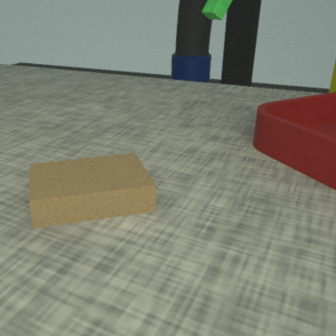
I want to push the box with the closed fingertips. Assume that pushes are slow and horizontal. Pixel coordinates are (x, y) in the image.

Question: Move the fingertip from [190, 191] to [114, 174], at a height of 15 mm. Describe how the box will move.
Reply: It slides, and turns counterclockwise by about 20° (seen from above).
